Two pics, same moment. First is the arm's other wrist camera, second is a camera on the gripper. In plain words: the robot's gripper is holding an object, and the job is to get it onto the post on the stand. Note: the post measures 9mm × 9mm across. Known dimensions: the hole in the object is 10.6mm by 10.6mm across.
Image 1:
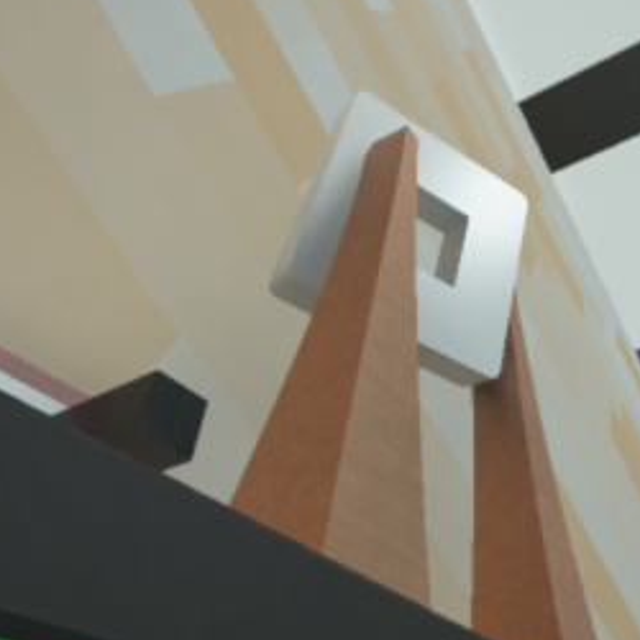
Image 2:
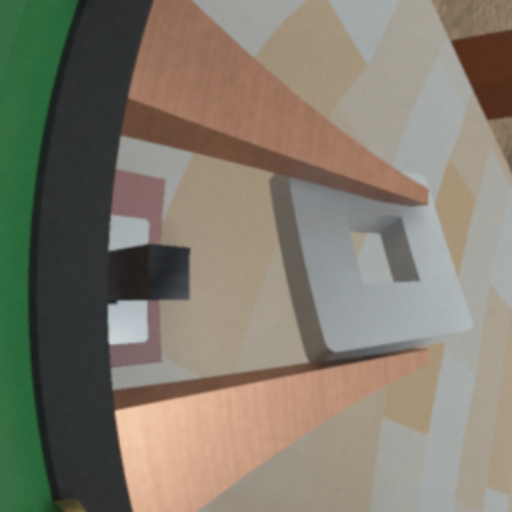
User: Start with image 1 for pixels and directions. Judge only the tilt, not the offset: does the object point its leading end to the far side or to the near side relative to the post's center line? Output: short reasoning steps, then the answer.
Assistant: If it were straight, the object would be seen about 66° from end-on
It's seen about 40° from end-on
Its back end leans 66 - 40 = 26° to the near side, so its leading end points to the far side
Answer: Far side

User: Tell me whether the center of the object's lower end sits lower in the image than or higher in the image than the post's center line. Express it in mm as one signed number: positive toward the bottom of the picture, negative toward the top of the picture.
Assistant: -8.4

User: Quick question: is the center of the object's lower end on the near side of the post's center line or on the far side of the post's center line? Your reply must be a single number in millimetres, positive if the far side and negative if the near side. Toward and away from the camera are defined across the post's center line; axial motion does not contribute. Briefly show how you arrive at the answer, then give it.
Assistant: Image 1: leading end at (401, 248), post at (174, 414)
Image 2: leading end at (361, 264), post at (169, 272)
Let g be the gap along the axis, d the offset away from image 1's camera, and s the offset downward in image 1
s ≈ -8.4 mm
In image 1 it looks 30.2 mm out along the axis: 0.69 g + 0.72 d + 0.05 s = 30.2
In image 2 it looks 0.7 mm across the axis (down is positive): 0.74 d + 0.67 s = 0.7
Solving: g = 35.5 mm, d = 8.6 mm
Answer: +8.6

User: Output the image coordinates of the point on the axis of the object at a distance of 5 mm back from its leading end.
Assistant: (424, 232)

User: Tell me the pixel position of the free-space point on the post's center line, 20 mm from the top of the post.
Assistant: (293, 368)

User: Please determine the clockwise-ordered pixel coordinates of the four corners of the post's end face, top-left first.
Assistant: (157, 369), (208, 401), (191, 461), (136, 430)

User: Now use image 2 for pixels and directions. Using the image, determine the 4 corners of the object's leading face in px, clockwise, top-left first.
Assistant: (267, 176), (405, 192), (451, 341), (307, 367)

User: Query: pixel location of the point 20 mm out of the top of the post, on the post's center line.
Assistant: (236, 267)

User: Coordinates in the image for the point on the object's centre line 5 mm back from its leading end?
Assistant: (380, 249)

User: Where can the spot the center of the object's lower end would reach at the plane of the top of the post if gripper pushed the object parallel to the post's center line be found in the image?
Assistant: (220, 272)

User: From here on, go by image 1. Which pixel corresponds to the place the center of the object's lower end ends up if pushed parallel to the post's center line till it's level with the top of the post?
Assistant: (196, 339)
